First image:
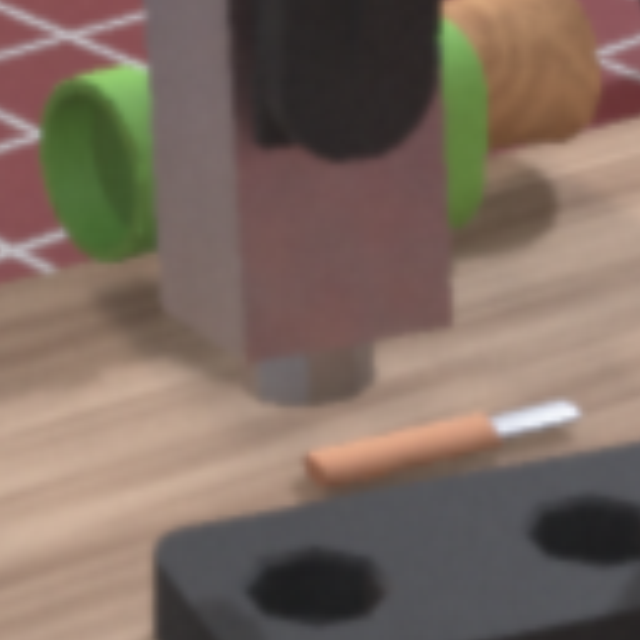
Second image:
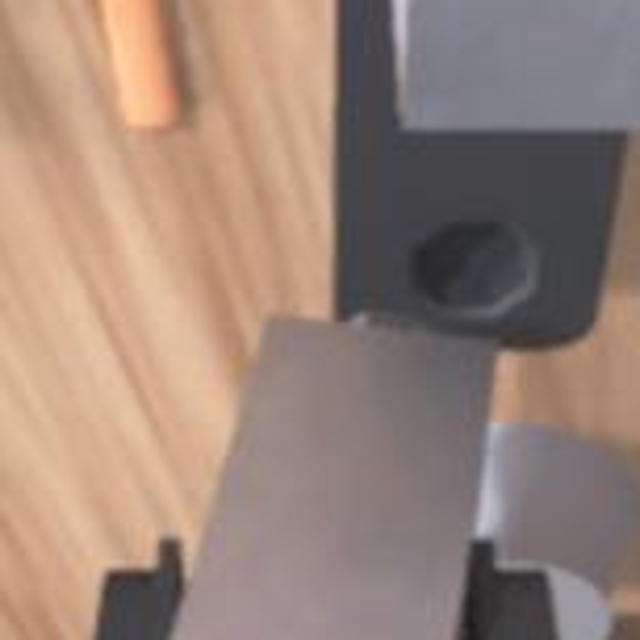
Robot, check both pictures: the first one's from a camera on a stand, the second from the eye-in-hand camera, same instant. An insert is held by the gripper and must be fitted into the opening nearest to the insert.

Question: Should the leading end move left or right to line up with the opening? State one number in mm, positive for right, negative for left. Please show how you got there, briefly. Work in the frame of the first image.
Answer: Leading end at [308, 388], opening at [316, 585]
Gap along the axis ≈ 17.3 mm
Pushed straight in, it lands at [303, 534]
Its miss has a component of 15.3 px left
Scale that way ≈ 9.51 px/mm
Offset = 15.3 / 9.51 = 1.6 mm
So: 1.6
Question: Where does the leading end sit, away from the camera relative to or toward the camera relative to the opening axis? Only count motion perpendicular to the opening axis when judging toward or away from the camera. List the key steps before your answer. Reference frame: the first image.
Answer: The first image: leading end at [308, 388], opening at [316, 585]
The second image: leading end at [390, 353], opening at [472, 270]
Let g be the gap along the axis, d the offset away from the first image's camera, and s the offset to the right in the first image
s ≈ -1.6 mm
In the first image it looks 20.3 mm out along the axis: 0.87 g + 0.5 d = 20.3
In the second image it looks -9.9 mm across the axis (right is positive): -0.85 d + 0.53 s = -9.9
Solving: g = 17.2 mm, d = 10.6 mm
So: away
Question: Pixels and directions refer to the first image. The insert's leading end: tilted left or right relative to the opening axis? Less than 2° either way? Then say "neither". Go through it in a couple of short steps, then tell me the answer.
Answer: Leading end at [308, 388]
20 mm back along its center line: [299, 202]
If it were straight, that would be at [315, 212]
The difference has a component of 16.3 px left
At about 9.7 px/mm, that's 16.3 / 9.7 = 1.7 mm
Its rear end leans asin(1.7 / 20) = 5° that way, so its leading end points right
So: right
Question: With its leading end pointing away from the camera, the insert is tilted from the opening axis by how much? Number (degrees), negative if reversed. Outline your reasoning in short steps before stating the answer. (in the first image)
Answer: If it were straight, the insert would be seen about 64° from end-on
It's seen about 73° from end-on
Its rear end leans 73 - 64 = 9° away from the camera, so its leading end points toward the camera
So: -9
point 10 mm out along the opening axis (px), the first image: [319, 499]
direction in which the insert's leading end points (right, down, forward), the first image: [0.03, 0.98, 0.20]
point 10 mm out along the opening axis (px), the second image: [478, 327]
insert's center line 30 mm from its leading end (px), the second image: [344, 566]
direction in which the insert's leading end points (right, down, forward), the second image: [0.18, -0.72, 0.67]
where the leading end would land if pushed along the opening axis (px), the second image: [386, 252]
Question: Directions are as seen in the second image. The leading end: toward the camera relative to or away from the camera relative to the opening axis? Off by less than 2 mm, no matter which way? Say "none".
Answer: toward
